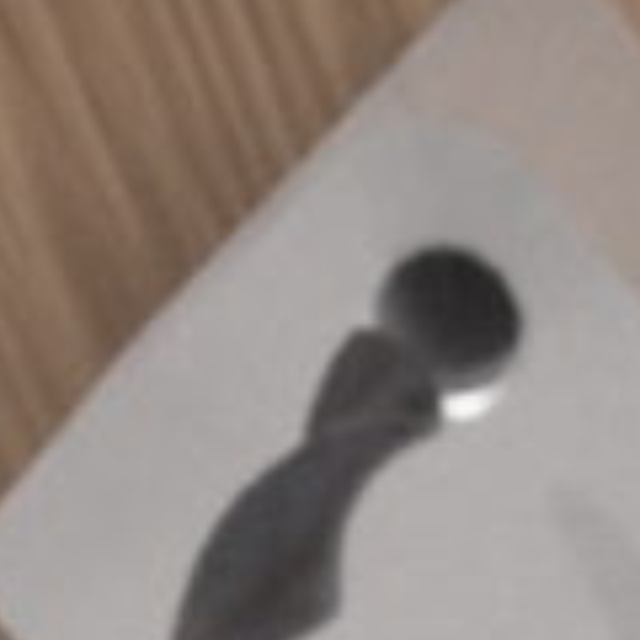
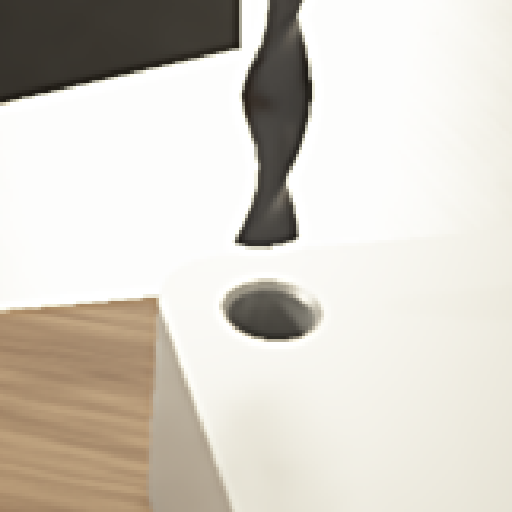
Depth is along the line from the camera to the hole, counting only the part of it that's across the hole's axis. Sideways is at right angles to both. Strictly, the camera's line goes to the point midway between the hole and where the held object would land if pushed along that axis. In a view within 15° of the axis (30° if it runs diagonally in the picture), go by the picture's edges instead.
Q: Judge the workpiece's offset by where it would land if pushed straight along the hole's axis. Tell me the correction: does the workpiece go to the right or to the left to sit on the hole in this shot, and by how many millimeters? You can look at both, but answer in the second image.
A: To the right, 1.6 millimeters

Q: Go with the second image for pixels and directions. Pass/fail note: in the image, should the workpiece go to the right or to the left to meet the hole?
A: To the right
